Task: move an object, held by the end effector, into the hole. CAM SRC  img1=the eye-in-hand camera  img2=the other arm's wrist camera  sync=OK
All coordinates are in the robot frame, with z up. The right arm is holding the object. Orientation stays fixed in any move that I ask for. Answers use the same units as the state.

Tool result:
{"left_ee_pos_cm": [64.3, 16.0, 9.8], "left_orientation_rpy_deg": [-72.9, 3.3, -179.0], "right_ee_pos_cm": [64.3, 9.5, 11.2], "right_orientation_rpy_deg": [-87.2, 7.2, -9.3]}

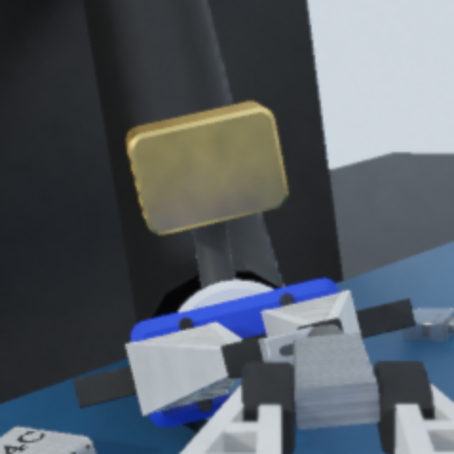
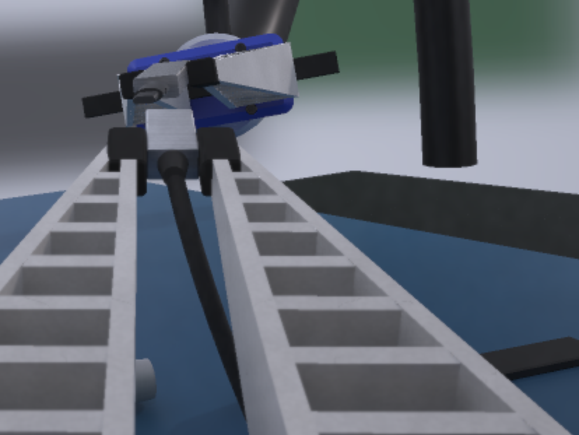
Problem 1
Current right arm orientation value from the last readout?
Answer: [-87.2, 7.2, -9.3]
